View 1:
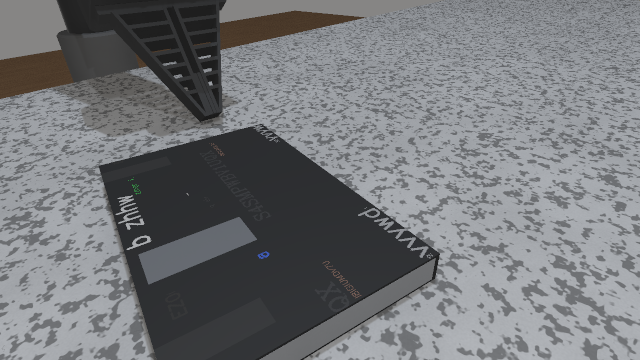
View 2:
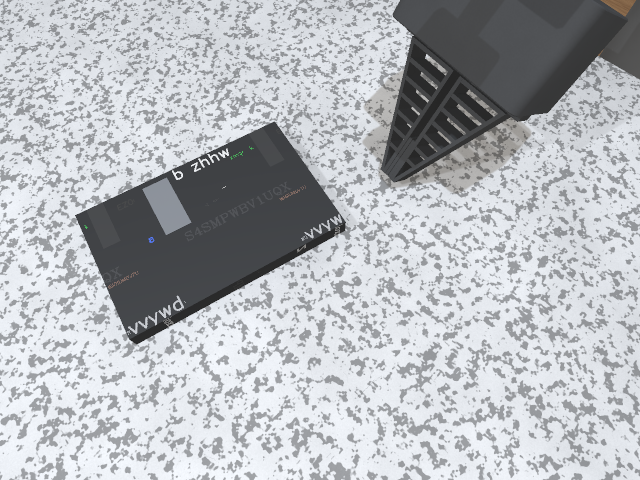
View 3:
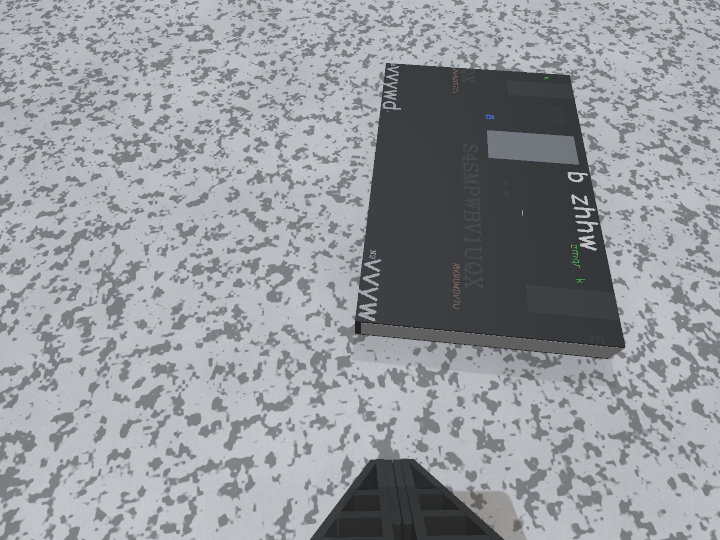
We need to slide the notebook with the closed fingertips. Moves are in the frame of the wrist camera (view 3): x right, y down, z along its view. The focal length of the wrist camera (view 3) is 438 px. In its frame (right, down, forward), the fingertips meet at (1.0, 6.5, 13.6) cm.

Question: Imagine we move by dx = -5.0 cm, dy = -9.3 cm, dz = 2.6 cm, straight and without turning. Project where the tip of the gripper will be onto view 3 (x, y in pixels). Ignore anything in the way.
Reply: (252, 195)

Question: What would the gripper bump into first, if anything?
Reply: Nothing

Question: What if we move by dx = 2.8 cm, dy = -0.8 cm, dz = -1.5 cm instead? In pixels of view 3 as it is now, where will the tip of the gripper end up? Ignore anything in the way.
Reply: (499, 476)
